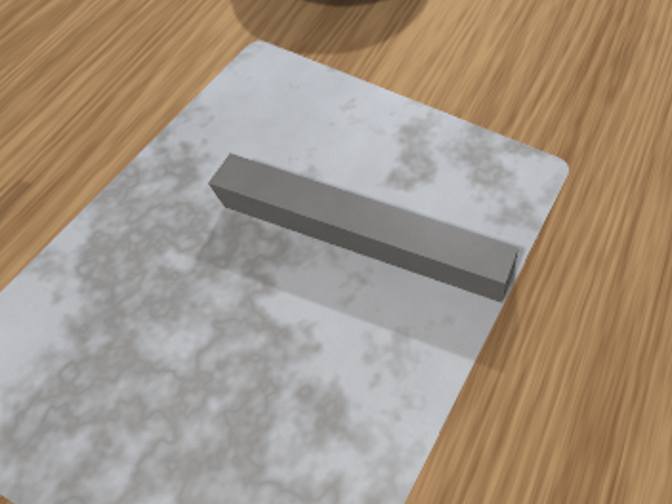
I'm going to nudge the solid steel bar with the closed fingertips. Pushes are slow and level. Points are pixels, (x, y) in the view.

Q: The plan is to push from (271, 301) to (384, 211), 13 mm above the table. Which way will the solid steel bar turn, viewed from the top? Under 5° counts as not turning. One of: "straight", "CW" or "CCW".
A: straight
